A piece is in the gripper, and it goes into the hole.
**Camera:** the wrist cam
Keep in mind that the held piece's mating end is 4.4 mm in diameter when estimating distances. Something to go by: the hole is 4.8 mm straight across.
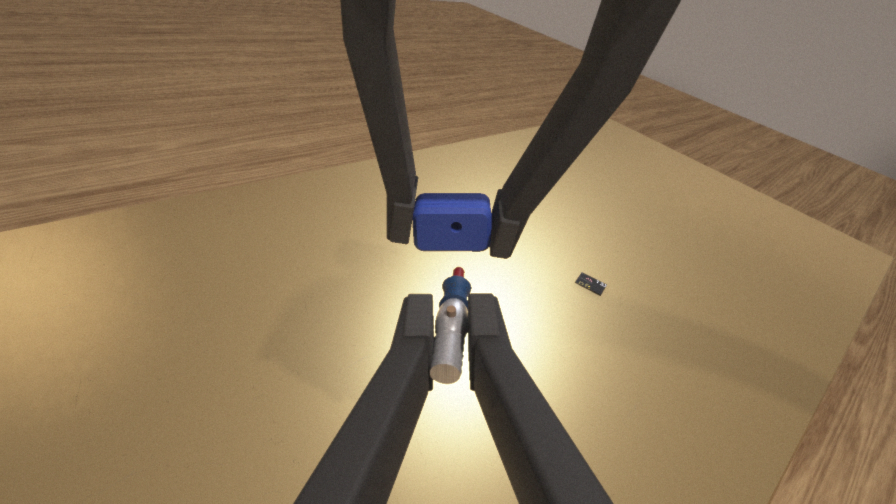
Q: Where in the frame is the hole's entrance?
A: (456, 227)
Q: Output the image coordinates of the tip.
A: (459, 269)
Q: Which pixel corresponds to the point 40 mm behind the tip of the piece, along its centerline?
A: (448, 350)
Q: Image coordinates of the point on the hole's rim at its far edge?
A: (456, 232)
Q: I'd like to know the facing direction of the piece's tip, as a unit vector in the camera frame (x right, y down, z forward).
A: [0.10, -0.58, 0.81]
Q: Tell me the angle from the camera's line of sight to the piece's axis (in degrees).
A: 38°
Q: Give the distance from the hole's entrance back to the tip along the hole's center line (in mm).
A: 25 mm
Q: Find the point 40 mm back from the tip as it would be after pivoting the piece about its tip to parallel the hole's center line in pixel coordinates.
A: (457, 344)
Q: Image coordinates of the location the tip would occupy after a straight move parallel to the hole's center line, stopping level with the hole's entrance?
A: (459, 236)
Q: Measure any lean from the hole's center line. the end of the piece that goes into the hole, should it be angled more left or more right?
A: left
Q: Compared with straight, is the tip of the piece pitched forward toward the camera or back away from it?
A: The tip is pitched forward toward the camera.
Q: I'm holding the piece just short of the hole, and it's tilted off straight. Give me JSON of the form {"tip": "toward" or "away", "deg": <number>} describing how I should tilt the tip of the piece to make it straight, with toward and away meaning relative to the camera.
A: {"tip": "away", "deg": 4}
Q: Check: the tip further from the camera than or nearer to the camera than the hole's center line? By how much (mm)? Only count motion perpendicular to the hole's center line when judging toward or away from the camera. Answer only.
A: Further, 5 mm
